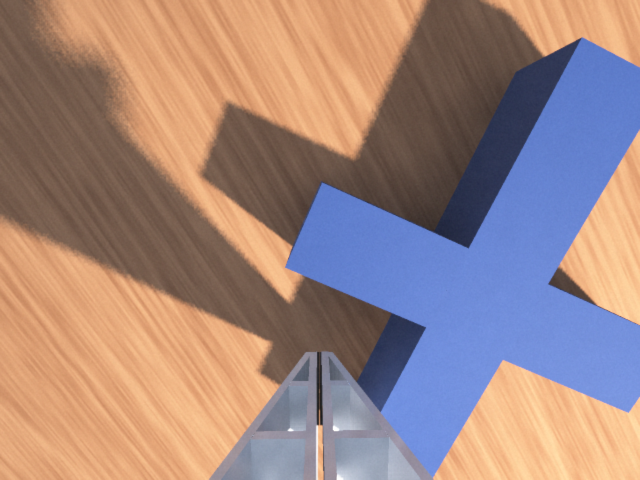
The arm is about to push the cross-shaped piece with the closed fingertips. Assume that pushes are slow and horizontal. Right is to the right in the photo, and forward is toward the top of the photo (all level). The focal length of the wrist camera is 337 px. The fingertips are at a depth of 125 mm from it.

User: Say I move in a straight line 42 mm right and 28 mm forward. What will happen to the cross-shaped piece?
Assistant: It slides along with almost no turn.

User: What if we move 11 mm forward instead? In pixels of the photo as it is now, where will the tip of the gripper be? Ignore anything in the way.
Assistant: (319, 342)

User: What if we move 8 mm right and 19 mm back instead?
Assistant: (339, 415)
